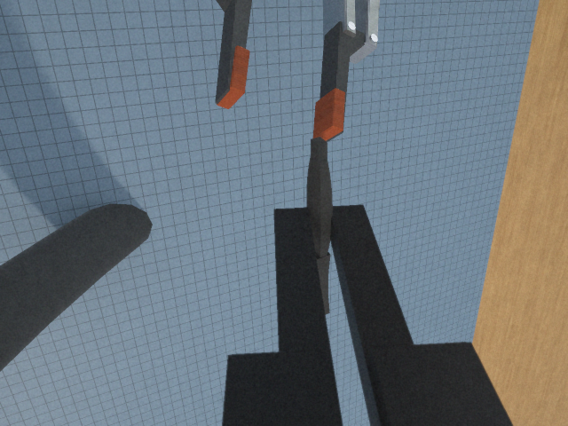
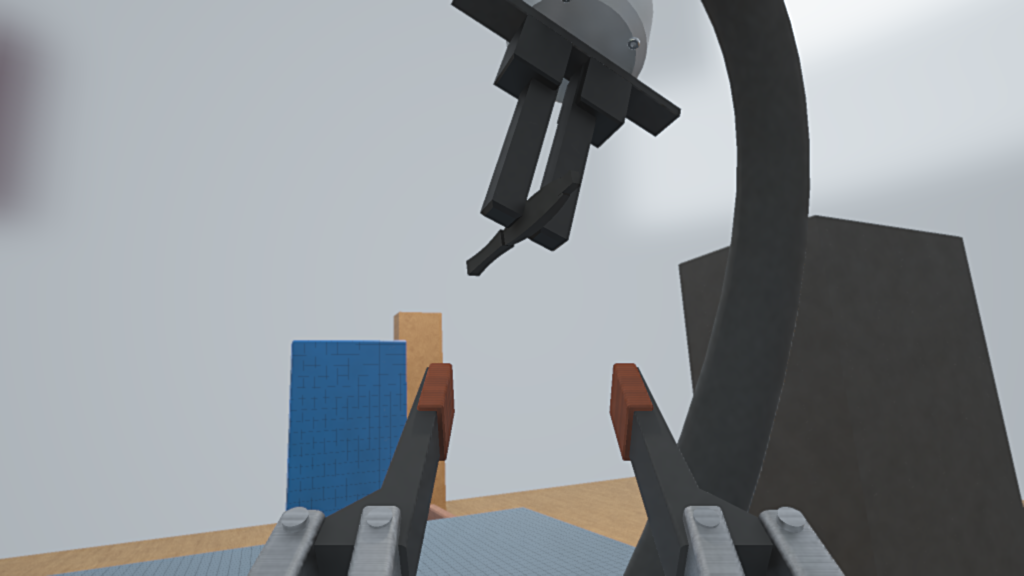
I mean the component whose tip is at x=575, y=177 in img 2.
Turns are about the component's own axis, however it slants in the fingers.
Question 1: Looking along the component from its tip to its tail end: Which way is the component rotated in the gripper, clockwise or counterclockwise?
Counterclockwise
